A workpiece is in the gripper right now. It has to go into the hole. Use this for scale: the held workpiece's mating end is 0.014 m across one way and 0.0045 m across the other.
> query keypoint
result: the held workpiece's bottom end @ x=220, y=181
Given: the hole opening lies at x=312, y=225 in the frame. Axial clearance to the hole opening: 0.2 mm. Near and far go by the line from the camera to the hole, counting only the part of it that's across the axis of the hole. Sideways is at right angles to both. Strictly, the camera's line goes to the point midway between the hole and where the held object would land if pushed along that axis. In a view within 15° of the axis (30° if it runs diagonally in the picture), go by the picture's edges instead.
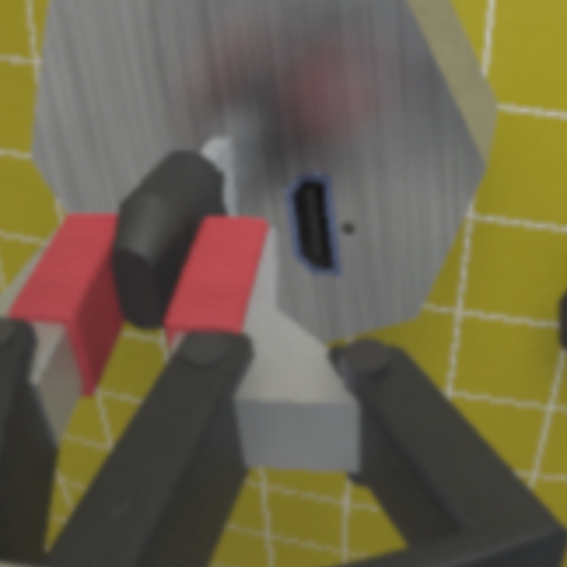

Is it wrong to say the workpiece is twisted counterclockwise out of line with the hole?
Yes
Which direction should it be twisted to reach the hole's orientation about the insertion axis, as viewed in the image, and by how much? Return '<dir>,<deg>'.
counterclockwise,5
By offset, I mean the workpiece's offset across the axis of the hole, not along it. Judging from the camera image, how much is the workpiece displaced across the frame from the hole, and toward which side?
14.5 mm toward the left
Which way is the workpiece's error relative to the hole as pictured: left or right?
Left
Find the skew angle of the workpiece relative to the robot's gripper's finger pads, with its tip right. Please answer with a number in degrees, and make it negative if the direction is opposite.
10
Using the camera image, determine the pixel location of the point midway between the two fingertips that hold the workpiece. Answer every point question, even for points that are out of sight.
x=170, y=256
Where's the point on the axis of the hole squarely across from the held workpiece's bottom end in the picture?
x=312, y=226
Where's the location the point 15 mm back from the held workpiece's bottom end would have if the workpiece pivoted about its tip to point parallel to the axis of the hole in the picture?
x=178, y=235
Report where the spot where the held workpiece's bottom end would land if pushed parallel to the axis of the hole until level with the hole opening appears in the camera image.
x=221, y=180
